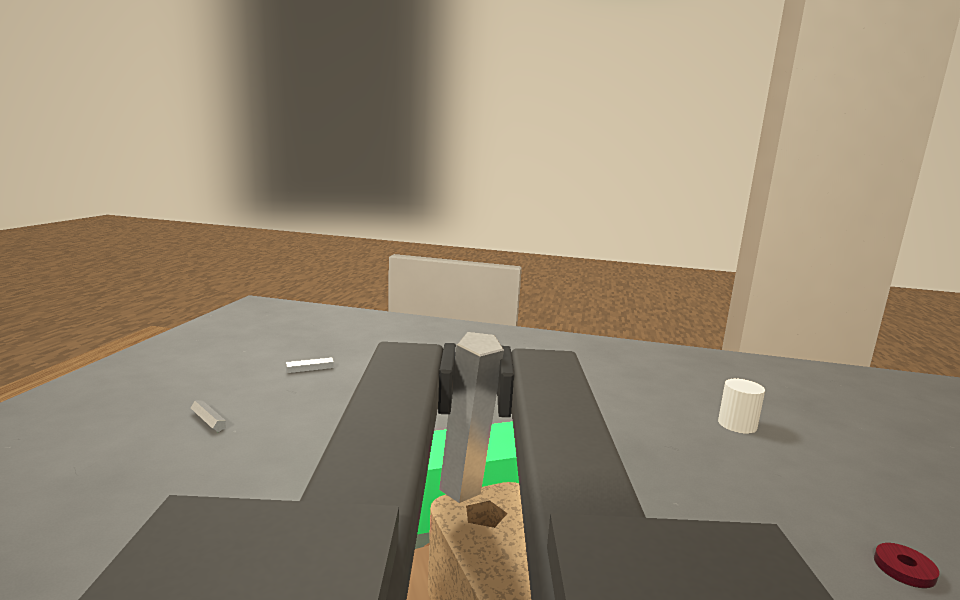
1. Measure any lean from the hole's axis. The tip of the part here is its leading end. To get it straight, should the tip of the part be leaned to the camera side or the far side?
Lean it 9° to the camera side.
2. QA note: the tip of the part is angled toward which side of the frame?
Left
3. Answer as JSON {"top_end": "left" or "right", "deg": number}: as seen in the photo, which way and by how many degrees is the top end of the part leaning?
{"top_end": "right", "deg": 4}
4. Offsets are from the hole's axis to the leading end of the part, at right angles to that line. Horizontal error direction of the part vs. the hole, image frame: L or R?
L
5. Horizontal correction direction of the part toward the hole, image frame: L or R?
R
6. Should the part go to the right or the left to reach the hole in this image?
The right
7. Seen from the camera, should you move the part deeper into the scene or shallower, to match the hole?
Shallower
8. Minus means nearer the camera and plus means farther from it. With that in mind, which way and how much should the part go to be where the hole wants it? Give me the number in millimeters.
-1 mm
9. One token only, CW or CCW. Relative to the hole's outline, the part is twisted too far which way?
CW
